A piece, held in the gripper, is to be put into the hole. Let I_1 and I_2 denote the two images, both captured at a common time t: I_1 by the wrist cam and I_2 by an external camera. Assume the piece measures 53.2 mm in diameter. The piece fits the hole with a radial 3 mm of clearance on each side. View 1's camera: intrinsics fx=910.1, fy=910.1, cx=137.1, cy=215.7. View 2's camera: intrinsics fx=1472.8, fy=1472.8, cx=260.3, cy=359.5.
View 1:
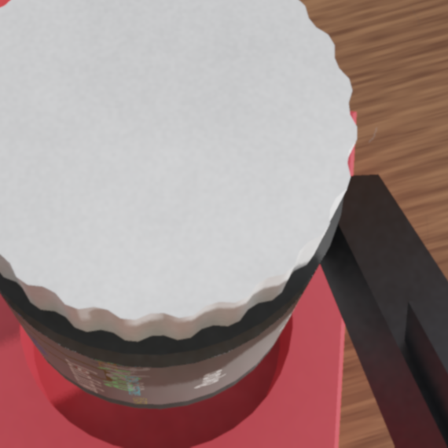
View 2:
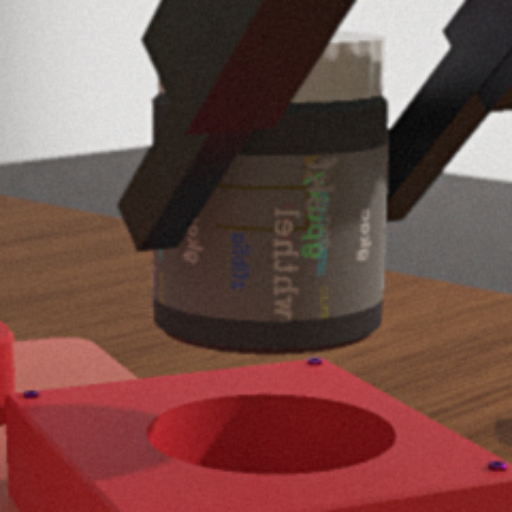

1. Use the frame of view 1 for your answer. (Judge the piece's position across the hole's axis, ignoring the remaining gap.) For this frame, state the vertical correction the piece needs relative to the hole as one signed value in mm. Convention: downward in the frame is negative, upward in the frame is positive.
-2 mm
